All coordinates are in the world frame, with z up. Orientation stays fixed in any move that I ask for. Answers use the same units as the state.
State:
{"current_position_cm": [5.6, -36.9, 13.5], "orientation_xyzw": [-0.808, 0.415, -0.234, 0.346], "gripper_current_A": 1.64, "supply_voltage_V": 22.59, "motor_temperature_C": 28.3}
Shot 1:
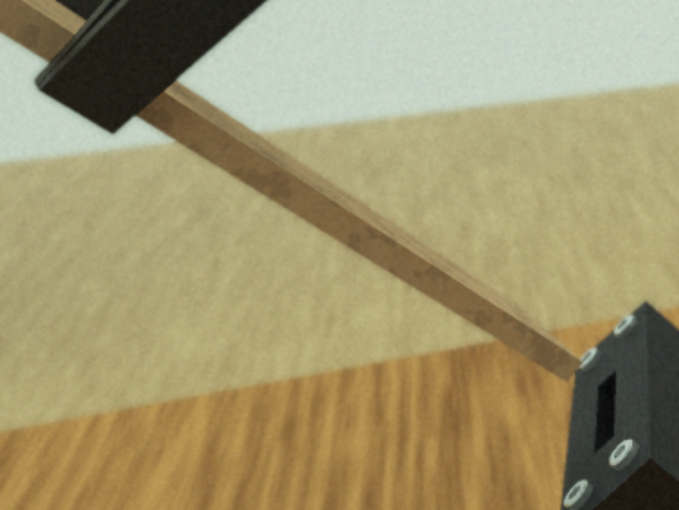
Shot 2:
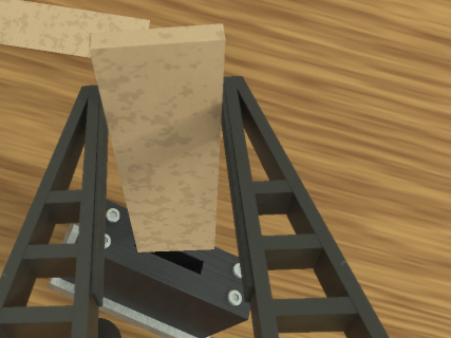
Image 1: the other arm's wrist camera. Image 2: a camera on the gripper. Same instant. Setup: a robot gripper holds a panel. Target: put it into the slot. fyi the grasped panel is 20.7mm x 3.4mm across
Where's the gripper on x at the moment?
5.6 cm
